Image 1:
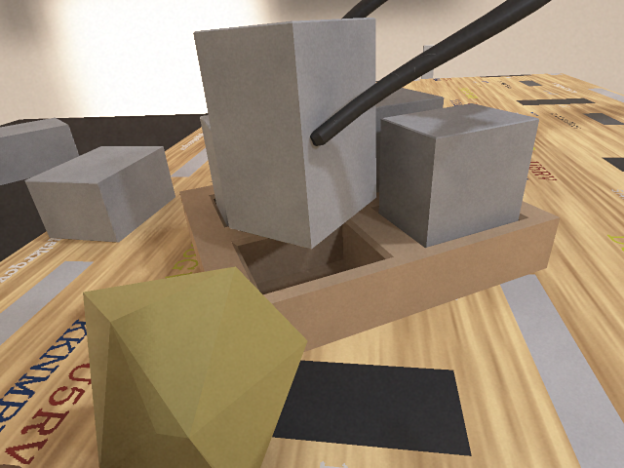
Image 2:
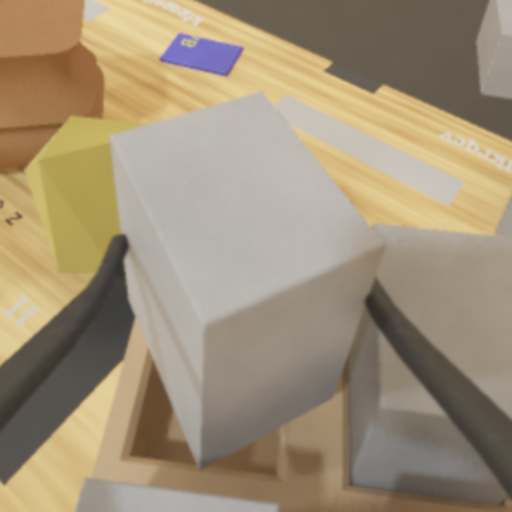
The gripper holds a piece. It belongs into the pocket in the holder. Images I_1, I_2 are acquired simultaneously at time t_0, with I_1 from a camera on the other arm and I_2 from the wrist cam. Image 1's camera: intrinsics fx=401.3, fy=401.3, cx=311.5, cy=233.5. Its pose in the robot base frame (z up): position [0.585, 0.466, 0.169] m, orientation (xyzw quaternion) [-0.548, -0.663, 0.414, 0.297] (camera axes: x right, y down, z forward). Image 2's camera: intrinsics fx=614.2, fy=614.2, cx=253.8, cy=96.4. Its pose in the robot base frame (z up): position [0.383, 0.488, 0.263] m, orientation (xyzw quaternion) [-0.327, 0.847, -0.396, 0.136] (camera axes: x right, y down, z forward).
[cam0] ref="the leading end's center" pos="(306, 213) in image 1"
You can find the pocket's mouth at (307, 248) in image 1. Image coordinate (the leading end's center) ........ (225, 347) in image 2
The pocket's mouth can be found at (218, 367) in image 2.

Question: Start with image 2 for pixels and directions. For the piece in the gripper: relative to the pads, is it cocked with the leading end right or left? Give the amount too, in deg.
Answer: 2° left
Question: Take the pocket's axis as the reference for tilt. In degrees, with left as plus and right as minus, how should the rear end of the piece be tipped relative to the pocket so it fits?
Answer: +2°
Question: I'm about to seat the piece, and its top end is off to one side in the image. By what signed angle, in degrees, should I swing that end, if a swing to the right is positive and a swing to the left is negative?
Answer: -2°
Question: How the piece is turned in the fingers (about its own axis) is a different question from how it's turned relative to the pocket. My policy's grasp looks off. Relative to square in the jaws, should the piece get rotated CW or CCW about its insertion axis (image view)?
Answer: CW
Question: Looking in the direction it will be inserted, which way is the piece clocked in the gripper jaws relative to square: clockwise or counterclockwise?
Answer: Counterclockwise
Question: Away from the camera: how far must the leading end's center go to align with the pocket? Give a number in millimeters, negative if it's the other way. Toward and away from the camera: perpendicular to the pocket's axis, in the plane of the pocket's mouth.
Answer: 2
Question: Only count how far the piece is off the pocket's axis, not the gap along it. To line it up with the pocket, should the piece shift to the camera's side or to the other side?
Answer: the other side
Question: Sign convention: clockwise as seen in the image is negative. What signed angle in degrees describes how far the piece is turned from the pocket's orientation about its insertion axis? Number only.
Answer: 34
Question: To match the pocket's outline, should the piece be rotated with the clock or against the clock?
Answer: with
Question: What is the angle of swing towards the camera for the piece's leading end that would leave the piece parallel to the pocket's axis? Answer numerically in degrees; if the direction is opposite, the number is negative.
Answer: 0
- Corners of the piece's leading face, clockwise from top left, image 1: (231, 228), (302, 187), (374, 198), (311, 249)
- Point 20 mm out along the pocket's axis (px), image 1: (304, 205)
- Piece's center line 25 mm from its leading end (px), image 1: (301, 153)
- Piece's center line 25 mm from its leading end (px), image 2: (229, 299)
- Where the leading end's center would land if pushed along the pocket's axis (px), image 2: (225, 373)
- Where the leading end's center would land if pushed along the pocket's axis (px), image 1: (308, 245)
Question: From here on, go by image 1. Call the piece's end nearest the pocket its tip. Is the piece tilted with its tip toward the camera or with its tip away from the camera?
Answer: It's tilted 2° with its tip toward the camera.
